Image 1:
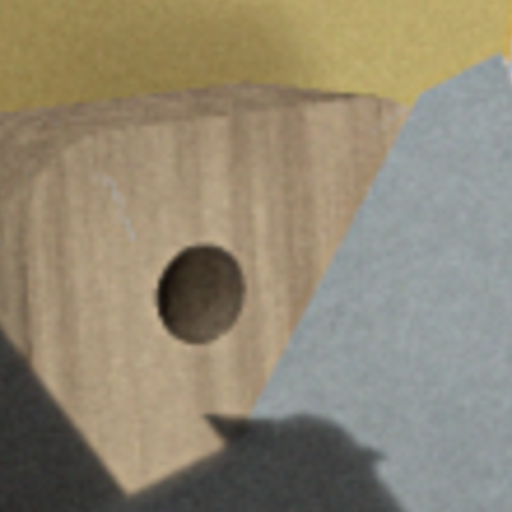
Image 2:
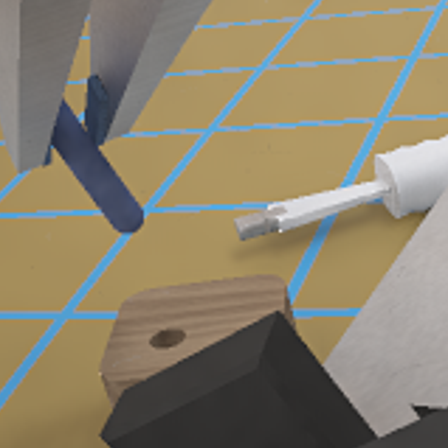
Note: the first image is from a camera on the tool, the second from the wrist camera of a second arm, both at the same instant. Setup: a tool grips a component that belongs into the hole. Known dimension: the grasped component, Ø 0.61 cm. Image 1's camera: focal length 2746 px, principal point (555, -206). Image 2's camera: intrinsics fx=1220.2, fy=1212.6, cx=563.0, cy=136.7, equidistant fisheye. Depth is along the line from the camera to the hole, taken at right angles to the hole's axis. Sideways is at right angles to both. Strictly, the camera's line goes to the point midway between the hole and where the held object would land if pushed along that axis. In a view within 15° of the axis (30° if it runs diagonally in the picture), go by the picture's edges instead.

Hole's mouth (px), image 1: (201, 293)
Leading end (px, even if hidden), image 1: (428, 284)
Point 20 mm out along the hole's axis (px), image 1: (357, 334)
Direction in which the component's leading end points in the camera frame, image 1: [-0.38, 0.31, 0.87]
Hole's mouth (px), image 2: (167, 338)
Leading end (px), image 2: (136, 229)
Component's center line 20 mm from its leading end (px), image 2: (73, 143)
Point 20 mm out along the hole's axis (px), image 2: (140, 238)
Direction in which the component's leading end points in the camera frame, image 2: [0.35, 0.75, 0.56]
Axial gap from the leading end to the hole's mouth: 19.2 mm
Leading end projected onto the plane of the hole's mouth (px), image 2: (161, 322)
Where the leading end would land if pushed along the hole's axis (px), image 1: (275, 250)
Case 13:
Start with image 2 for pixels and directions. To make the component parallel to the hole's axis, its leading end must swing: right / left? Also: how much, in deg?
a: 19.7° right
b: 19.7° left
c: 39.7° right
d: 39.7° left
b
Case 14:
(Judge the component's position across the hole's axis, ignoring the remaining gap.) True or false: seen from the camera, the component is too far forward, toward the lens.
False
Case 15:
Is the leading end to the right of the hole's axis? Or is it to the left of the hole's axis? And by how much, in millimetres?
Left, 0.3 mm
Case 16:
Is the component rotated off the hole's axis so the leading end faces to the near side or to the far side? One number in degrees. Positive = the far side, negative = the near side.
5.1
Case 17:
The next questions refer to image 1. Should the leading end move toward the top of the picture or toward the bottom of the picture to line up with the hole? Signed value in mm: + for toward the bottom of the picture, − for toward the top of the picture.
3.9
